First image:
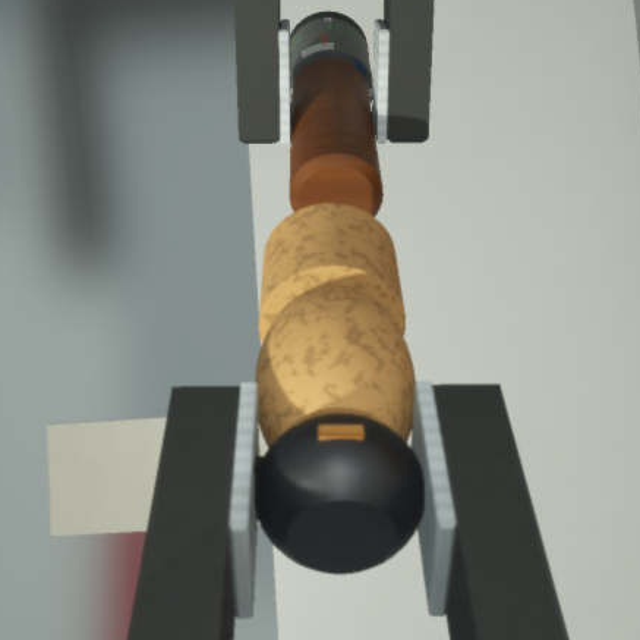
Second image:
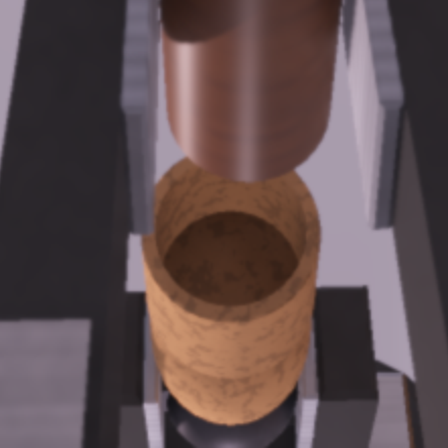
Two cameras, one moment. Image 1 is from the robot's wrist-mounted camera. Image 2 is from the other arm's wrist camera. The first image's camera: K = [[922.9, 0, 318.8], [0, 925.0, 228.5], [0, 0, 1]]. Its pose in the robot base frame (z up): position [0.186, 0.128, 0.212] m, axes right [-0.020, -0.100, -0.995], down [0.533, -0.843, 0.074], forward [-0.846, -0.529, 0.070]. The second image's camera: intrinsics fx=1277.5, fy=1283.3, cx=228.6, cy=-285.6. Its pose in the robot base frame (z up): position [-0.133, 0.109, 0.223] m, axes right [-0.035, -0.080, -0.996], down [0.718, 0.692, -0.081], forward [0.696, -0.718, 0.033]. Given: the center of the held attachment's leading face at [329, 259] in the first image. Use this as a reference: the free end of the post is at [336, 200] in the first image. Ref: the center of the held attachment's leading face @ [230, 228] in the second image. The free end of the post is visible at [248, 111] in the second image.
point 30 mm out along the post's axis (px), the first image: [341, 280]
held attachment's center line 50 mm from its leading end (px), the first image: [338, 455]
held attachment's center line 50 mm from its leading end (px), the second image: [230, 362]
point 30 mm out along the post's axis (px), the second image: [246, 218]
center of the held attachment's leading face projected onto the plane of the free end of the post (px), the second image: [231, 131]
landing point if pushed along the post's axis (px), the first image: [326, 189]
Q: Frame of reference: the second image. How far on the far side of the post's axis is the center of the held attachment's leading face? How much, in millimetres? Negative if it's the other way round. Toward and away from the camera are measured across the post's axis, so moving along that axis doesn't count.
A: -2.8
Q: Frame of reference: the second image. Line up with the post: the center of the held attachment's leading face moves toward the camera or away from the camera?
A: away
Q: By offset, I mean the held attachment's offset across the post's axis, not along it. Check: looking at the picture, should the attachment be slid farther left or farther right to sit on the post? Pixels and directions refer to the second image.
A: Farther right
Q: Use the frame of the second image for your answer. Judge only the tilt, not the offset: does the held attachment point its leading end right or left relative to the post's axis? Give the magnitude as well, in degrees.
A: 0 degrees
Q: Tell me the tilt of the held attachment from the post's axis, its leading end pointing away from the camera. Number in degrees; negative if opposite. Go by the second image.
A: 0
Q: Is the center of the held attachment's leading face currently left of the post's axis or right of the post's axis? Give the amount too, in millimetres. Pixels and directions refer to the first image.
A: left, 2.1 mm
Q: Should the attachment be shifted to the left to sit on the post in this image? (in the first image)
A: No
